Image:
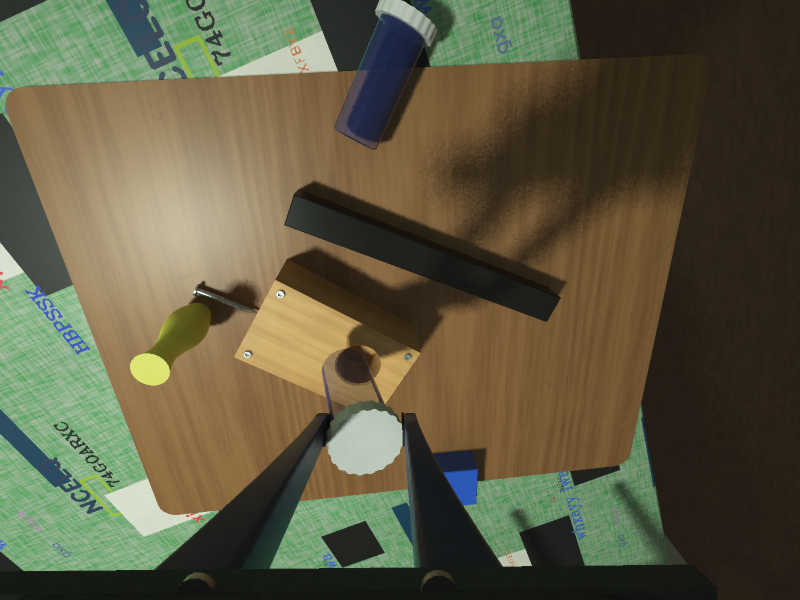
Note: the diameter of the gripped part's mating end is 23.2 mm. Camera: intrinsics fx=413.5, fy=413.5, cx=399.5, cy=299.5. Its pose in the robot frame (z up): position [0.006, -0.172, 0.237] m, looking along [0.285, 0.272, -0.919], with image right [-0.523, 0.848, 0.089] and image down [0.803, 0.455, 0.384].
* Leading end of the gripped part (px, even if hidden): [344, 368]
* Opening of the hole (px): [358, 365]
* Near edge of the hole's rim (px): [359, 346]
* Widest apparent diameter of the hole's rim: 44 px
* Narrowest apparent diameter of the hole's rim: 38 px
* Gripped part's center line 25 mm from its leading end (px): [352, 394]
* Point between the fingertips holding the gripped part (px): [366, 422]
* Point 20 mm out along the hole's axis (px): [358, 386]
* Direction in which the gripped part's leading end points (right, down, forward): [-0.26, -0.31, 0.91]
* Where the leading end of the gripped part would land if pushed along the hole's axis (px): [346, 348]
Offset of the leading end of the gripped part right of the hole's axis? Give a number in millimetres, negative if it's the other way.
-7.4
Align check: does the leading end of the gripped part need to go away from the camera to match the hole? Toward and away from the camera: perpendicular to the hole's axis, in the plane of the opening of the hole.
Yes
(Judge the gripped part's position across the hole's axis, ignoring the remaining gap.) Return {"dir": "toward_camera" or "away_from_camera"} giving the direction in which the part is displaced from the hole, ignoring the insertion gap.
{"dir": "toward_camera"}
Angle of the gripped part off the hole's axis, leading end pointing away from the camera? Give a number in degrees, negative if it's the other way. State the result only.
+4.4
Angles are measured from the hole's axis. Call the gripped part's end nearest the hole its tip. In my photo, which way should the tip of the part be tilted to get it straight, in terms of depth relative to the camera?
Toward the camera
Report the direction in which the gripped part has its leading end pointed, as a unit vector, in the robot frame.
[0.15, -0.12, -0.98]
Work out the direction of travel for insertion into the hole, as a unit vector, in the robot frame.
[0.00, 0.00, -1.00]
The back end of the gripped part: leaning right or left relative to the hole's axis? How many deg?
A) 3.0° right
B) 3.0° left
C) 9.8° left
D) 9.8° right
D
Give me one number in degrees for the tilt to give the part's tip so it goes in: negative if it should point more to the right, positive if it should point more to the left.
-9.8°
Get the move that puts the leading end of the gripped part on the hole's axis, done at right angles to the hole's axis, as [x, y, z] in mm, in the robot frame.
[5.9, 11.4, 0.0]
